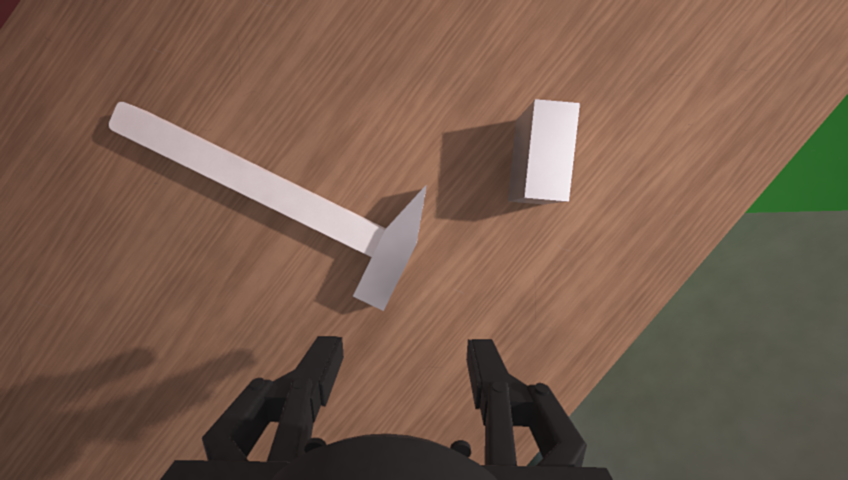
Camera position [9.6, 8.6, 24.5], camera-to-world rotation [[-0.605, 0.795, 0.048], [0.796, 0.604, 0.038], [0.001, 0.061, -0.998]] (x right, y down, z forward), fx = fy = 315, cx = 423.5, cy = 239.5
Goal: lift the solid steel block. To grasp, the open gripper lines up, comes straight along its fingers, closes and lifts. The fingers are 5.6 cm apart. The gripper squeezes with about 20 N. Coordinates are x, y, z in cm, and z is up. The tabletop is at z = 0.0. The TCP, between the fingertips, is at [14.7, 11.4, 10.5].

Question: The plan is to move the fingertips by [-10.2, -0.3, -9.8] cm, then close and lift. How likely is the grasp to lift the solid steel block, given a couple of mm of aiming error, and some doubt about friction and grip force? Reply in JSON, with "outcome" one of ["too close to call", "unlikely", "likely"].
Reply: {"outcome": "unlikely"}
